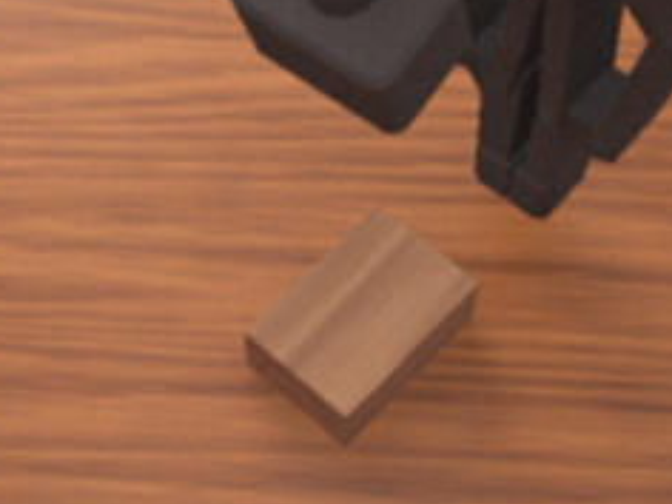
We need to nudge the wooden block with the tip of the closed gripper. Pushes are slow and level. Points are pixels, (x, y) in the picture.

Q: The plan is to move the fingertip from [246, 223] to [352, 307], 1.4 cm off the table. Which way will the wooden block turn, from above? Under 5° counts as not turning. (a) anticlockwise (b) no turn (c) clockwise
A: b
